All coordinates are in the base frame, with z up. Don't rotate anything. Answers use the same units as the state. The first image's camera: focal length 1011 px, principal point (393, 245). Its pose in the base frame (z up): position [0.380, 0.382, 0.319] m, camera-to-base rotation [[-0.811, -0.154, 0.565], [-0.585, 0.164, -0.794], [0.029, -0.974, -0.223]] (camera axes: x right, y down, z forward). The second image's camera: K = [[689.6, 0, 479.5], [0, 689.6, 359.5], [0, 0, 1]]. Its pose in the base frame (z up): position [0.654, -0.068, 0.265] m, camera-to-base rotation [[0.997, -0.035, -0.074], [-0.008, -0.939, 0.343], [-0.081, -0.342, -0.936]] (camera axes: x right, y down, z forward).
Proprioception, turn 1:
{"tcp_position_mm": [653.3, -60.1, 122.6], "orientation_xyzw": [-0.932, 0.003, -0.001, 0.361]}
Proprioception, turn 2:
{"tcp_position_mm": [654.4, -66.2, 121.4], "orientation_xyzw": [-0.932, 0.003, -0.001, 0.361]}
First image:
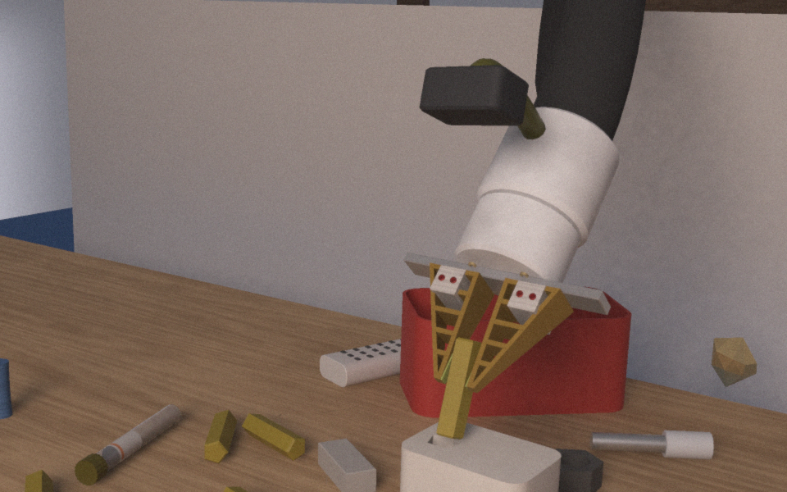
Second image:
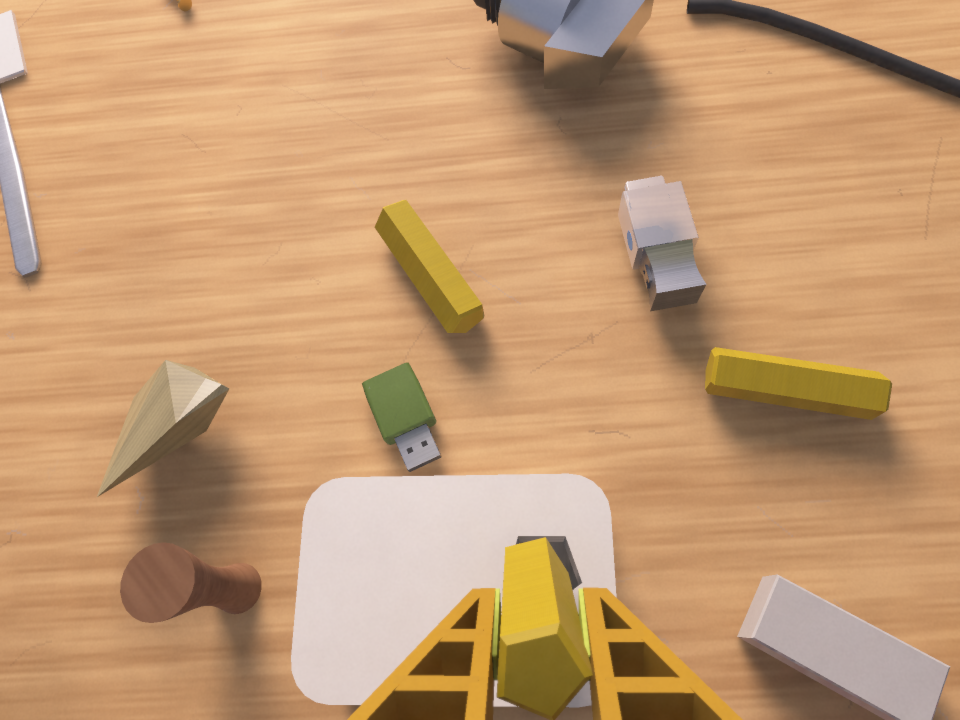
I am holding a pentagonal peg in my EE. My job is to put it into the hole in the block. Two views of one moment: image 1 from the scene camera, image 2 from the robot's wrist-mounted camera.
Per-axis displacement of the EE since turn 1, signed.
[1.1, -6.1, -1.2]
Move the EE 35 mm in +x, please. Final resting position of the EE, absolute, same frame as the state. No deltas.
[689.4, -66.2, 121.4]
